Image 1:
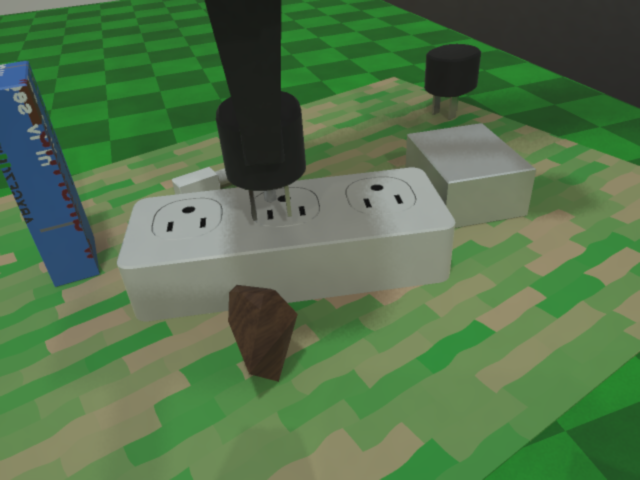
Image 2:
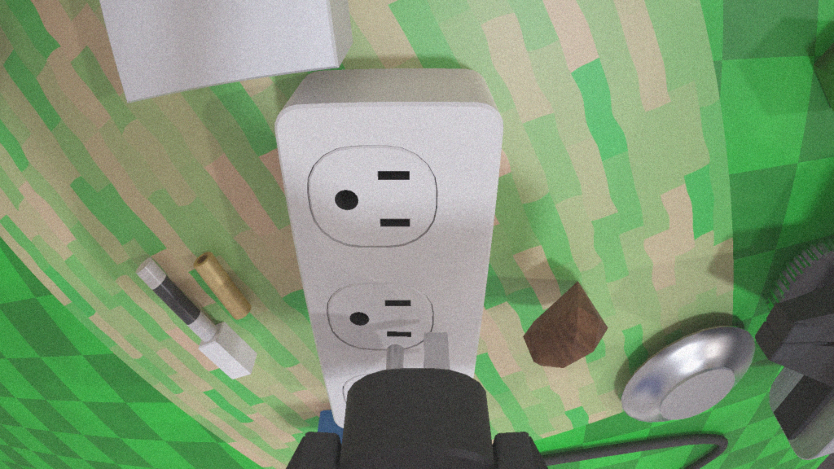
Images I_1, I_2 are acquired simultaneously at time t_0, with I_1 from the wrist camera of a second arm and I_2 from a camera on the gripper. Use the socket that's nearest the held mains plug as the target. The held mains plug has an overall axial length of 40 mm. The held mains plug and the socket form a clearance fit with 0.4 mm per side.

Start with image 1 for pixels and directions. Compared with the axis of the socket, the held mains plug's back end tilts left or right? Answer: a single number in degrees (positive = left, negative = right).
0
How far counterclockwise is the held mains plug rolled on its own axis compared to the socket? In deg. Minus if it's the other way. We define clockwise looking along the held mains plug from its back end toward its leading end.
0
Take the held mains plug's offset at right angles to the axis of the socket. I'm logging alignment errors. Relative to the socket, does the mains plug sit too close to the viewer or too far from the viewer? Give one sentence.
It sits too close to the viewer.
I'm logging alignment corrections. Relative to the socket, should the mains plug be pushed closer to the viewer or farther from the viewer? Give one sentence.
It should be pushed farther from the viewer.
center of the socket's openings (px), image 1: (285, 205)
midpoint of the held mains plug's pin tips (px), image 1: (271, 207)
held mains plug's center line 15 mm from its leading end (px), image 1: (266, 172)
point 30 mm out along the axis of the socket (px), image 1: (277, 137)
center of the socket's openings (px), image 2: (380, 319)
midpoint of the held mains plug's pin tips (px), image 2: (416, 348)
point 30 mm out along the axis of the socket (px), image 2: (373, 409)
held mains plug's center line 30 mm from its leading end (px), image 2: (416, 443)
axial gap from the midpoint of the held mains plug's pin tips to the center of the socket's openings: 6.1 mm
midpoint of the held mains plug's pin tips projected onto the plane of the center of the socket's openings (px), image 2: (416, 332)
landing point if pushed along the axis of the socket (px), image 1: (273, 221)
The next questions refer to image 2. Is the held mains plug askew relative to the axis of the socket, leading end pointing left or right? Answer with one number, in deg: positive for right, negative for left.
0
